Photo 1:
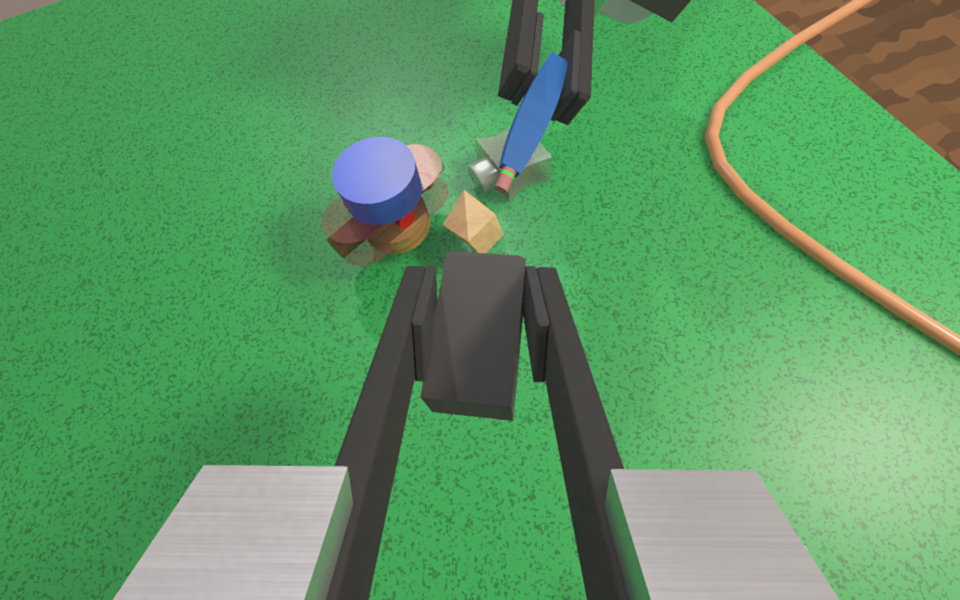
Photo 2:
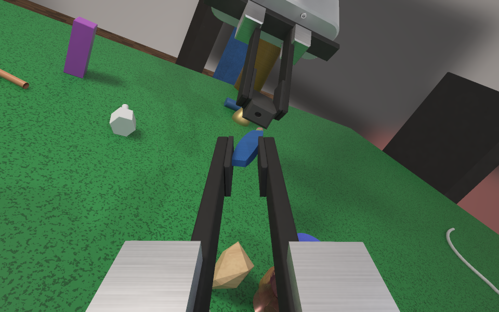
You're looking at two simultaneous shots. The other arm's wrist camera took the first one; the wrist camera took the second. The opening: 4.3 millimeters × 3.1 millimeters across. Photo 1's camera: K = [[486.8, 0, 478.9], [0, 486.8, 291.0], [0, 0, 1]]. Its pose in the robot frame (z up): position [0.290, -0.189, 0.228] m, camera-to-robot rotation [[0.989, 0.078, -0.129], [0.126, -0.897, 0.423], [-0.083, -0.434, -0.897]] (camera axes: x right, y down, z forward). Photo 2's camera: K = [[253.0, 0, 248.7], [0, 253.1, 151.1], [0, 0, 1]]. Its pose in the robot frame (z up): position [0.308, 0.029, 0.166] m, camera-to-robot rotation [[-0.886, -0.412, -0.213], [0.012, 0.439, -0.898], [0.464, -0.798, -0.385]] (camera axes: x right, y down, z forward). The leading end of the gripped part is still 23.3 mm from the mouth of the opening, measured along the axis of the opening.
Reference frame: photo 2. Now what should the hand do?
Tilt the gripped part's rear end 11° right and 8° to the far side, pivoting on its tip. Turn it 27° clockwise, as seen from its rear end. Move the gripped part 1 mm to the near side. Then push it straight in.

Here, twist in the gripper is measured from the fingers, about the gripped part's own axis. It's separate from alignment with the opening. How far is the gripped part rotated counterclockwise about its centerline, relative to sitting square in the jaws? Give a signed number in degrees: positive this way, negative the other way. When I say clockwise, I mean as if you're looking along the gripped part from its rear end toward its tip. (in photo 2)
-1
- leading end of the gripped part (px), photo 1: (500, 190)
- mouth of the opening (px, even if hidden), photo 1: (493, 264)
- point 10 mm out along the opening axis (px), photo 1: (498, 229)
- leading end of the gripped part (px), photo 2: (260, 129)
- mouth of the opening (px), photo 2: (257, 114)
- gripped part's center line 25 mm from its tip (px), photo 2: (251, 142)
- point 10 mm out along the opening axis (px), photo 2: (258, 119)
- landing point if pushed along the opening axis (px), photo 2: (258, 116)
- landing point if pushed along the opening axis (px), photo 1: (490, 265)
